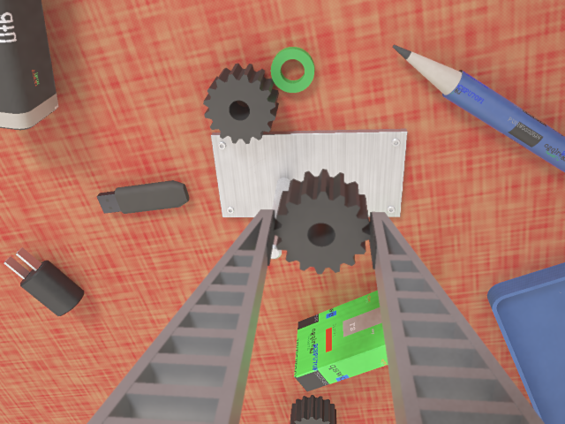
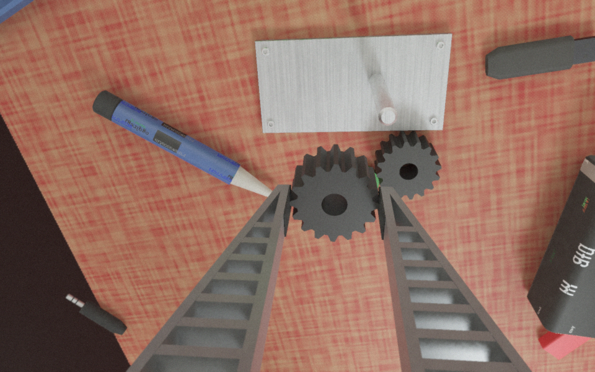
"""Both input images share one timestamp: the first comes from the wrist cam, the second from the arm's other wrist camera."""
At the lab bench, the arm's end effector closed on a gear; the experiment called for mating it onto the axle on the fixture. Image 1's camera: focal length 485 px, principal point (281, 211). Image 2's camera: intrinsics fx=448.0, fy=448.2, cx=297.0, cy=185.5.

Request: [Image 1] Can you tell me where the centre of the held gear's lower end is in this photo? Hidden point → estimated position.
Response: (322, 209)
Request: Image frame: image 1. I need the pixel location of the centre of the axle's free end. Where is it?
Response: (272, 253)
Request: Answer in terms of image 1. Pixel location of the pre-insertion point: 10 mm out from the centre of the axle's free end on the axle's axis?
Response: (270, 267)
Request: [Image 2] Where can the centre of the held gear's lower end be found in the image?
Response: (334, 182)
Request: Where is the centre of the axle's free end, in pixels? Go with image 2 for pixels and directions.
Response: (388, 117)
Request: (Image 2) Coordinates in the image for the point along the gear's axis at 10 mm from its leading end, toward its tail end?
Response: (334, 193)
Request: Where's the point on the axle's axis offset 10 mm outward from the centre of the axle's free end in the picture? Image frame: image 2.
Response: (390, 125)
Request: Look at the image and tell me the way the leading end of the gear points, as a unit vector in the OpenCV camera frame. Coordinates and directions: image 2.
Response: [0.06, -0.48, 0.87]
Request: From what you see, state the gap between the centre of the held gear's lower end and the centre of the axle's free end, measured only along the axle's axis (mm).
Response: 6.1
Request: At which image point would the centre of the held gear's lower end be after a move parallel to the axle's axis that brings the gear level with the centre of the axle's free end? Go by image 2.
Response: (334, 176)
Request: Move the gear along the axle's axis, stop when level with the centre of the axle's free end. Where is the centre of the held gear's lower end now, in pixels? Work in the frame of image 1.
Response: (322, 201)
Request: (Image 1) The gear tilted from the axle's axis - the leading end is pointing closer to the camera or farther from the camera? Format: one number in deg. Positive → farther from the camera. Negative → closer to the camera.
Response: 2
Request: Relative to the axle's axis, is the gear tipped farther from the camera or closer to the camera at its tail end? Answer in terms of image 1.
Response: closer
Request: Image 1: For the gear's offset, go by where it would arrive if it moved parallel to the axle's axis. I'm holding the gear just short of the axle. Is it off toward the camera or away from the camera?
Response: It's off toward the camera.
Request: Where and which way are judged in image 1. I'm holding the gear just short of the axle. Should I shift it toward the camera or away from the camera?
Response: I should shift it away from the camera.
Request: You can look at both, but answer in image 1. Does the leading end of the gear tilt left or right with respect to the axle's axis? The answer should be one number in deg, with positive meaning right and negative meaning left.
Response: 1
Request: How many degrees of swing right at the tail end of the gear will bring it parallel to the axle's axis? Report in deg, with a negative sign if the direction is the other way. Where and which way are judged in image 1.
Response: 1
